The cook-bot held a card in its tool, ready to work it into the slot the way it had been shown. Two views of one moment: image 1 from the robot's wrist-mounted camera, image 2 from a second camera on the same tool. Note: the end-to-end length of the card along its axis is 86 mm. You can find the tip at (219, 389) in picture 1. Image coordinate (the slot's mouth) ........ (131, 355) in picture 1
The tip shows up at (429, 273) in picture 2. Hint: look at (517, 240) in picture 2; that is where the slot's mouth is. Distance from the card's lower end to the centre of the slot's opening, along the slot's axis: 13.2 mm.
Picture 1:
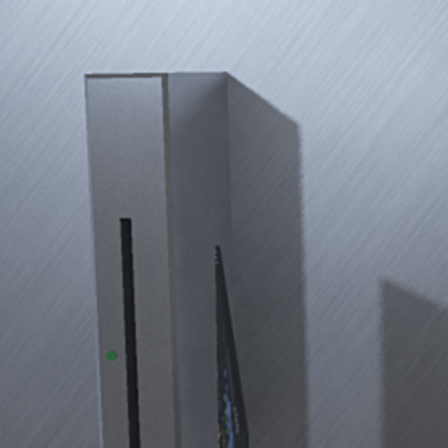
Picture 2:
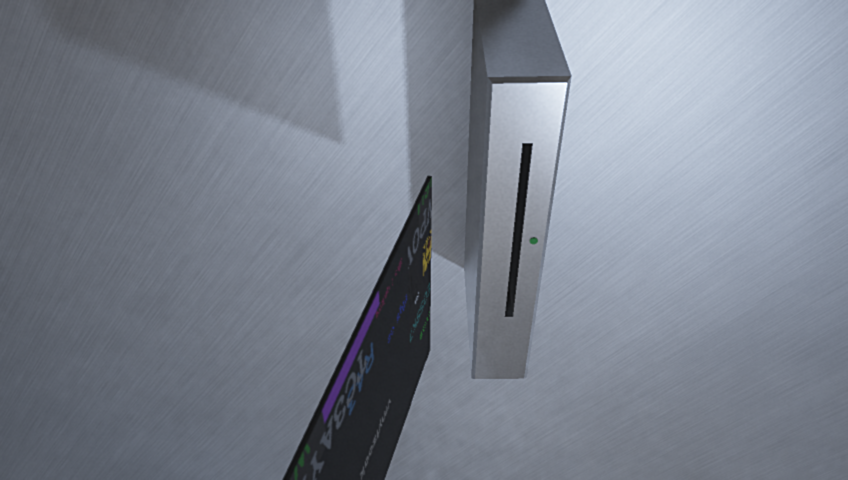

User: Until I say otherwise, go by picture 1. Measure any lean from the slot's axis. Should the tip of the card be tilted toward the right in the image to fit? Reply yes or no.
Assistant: yes

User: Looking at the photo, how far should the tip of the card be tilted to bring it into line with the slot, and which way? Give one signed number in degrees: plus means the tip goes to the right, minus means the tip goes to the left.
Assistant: 16°

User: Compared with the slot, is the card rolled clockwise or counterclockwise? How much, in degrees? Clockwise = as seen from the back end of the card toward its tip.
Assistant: clockwise, 1 deg

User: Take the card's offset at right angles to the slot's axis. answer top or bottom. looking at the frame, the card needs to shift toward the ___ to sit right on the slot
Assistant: top

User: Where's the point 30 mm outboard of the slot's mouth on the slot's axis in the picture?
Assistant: (66, 414)

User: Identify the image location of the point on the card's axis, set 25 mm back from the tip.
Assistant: (224, 445)

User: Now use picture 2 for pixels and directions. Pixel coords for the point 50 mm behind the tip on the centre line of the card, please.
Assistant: (348, 476)

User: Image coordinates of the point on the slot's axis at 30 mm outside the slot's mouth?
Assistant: (532, 338)

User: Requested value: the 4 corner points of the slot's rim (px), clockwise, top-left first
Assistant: (522, 143), (532, 143), (513, 316), (504, 316)

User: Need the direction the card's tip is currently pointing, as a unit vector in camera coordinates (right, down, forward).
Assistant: [0.28, -0.64, 0.71]

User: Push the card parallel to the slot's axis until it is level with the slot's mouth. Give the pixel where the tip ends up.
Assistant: (429, 234)

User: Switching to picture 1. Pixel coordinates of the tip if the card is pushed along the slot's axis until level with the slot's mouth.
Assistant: (236, 365)

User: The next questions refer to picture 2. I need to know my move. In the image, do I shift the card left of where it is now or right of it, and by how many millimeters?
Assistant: Right of it, 20.8 mm

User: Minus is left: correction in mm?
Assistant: 20.8 mm
